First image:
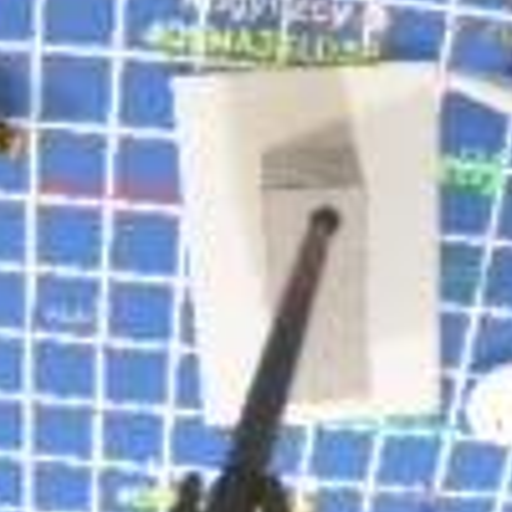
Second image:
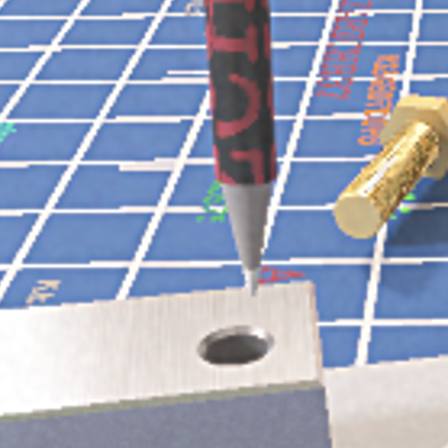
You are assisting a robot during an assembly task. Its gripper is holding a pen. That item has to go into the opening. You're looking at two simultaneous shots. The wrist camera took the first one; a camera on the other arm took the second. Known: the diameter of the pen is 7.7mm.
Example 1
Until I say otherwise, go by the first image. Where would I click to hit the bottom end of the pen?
(322, 221)

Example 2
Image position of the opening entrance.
(325, 222)

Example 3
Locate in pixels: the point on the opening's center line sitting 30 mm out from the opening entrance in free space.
(332, 268)

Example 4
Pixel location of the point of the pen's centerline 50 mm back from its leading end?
(300, 292)

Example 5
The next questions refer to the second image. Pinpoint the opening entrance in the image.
(236, 345)

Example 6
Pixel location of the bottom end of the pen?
(253, 295)

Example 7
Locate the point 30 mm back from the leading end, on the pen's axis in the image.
(240, 63)

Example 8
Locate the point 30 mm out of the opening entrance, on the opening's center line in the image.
(204, 132)

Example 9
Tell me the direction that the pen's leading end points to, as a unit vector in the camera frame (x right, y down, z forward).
[-0.03, 0.91, 0.42]

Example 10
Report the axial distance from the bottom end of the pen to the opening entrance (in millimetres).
6.5 mm

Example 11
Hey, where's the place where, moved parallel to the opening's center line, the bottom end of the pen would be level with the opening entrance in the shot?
(259, 338)

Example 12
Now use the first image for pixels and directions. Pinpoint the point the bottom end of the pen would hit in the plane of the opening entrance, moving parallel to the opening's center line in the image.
(320, 212)

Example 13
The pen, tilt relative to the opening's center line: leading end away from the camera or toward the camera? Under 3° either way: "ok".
away

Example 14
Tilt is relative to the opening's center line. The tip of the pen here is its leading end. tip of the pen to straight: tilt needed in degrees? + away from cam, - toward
-5°

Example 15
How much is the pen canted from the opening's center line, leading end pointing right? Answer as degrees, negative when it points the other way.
8

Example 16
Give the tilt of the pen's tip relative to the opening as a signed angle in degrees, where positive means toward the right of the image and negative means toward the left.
+8°

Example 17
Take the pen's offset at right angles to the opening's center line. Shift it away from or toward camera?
Away

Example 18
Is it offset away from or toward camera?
Toward

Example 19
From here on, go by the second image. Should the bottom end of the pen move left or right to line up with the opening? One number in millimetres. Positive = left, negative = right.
3.1

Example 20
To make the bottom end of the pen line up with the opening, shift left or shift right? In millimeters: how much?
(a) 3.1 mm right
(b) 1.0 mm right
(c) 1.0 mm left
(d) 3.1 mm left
d

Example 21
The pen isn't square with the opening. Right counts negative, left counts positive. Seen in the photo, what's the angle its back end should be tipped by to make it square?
4°

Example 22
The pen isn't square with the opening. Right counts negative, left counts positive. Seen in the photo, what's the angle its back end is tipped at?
-4°
